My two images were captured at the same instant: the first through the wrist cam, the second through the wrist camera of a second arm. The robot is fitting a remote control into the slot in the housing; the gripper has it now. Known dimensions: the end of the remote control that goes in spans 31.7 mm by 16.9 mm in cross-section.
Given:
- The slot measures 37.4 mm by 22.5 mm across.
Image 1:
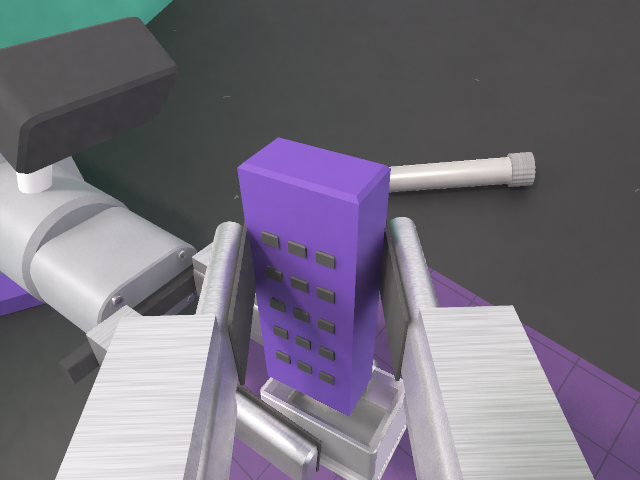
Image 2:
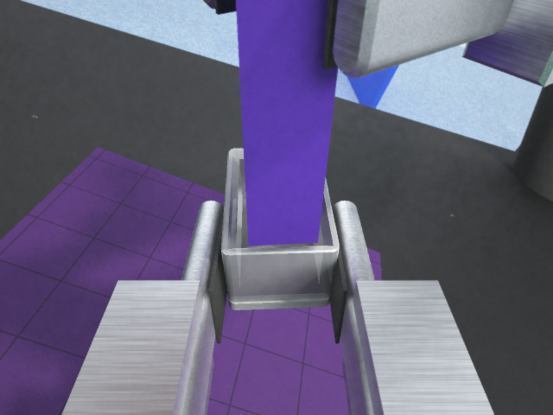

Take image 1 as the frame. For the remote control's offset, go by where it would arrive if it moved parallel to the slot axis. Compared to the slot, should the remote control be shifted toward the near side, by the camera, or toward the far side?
Toward the near side, 3.5 mm.
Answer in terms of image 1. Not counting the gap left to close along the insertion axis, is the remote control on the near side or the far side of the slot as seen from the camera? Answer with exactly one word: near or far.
far
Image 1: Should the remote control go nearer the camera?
Yes
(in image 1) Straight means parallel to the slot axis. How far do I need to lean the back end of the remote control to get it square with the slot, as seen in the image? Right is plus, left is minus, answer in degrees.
-2°
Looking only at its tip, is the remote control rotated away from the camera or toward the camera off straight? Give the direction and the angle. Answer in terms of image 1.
Away from the camera, 2°
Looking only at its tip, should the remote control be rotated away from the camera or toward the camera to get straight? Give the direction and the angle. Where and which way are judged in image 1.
Toward the camera, 2°
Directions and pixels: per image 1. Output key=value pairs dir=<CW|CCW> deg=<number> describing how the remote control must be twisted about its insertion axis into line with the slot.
dir=CW deg=2
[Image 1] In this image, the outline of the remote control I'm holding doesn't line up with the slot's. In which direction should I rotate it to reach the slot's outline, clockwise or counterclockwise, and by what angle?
Clockwise, 2°.
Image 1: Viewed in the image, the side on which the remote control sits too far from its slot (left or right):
Left
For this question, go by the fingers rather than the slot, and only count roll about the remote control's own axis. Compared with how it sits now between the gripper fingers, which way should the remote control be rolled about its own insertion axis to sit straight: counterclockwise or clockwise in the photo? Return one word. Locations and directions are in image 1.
counterclockwise
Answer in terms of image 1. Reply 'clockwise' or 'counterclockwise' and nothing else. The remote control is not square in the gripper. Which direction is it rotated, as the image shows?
clockwise
